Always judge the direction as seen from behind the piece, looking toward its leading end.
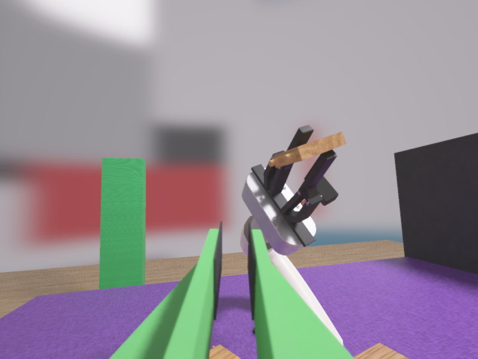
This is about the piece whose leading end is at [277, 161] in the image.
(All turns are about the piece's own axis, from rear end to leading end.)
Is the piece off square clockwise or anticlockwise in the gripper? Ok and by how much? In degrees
anticlockwise, 30.8°
